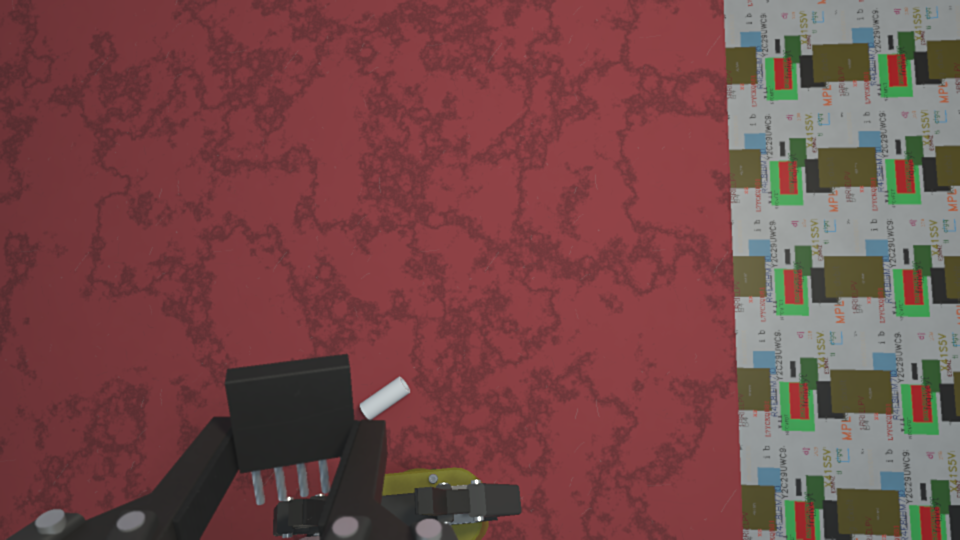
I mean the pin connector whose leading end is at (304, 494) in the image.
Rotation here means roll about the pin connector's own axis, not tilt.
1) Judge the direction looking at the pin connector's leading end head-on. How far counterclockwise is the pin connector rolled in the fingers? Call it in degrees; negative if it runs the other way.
-17.3
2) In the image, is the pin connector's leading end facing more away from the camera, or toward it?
Away
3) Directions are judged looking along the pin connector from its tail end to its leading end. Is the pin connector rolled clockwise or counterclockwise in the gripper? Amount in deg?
17.3° counterclockwise
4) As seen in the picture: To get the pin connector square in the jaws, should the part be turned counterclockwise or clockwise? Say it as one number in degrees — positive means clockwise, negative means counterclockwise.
+17.3
